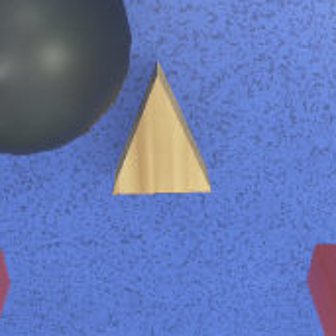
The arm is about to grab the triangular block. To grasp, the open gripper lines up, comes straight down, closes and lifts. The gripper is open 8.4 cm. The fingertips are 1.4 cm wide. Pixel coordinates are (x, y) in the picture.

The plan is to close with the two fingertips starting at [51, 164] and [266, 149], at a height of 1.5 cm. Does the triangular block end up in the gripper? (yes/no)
yes
